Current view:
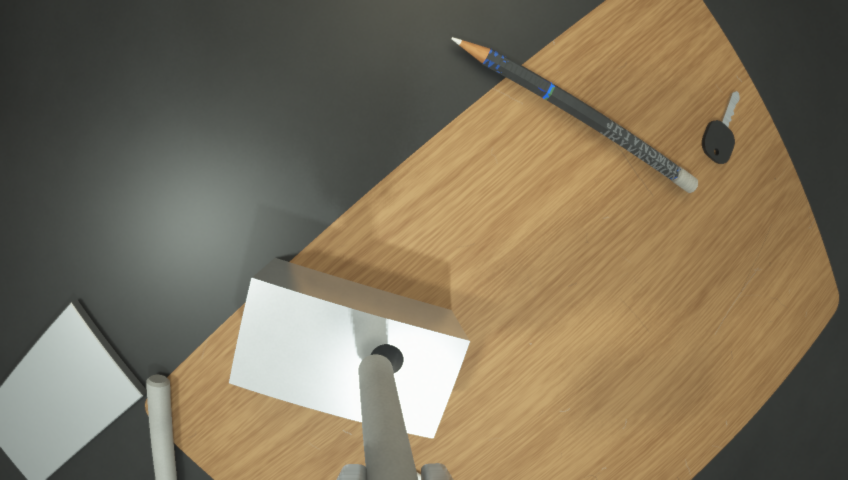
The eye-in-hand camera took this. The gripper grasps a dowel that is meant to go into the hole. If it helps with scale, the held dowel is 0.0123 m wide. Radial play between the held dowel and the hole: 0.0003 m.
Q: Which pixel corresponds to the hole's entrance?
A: [386, 360]

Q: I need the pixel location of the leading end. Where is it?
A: [375, 368]

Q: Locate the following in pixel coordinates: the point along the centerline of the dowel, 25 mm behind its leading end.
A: [380, 404]

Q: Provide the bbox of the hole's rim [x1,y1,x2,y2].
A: [369, 344, 404, 375]

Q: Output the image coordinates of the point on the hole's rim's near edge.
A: [386, 344]

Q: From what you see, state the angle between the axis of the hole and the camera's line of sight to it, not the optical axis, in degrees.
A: 23

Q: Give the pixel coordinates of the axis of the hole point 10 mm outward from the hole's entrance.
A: [387, 370]

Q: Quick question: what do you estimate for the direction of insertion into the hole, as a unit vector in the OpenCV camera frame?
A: [-0.11, -0.14, 0.98]

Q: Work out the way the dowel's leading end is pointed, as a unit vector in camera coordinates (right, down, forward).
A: [-0.16, -0.20, 0.97]

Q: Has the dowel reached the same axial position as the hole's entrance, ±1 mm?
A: no

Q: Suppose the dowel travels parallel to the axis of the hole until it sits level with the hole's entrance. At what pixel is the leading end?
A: [374, 360]

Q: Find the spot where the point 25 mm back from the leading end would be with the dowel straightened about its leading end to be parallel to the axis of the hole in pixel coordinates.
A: [375, 400]

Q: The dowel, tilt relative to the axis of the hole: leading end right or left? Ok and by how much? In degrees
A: 3° left

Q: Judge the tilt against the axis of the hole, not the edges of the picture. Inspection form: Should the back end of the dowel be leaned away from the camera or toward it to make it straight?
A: The back end should be leaned 4° toward the camera.

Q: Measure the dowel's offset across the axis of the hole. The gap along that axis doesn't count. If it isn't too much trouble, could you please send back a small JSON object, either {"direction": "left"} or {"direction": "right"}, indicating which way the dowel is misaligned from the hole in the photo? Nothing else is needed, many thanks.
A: {"direction": "left"}

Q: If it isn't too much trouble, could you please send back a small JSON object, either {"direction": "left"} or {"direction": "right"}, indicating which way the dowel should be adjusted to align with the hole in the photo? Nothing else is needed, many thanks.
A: {"direction": "right"}

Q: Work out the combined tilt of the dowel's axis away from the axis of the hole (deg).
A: 5
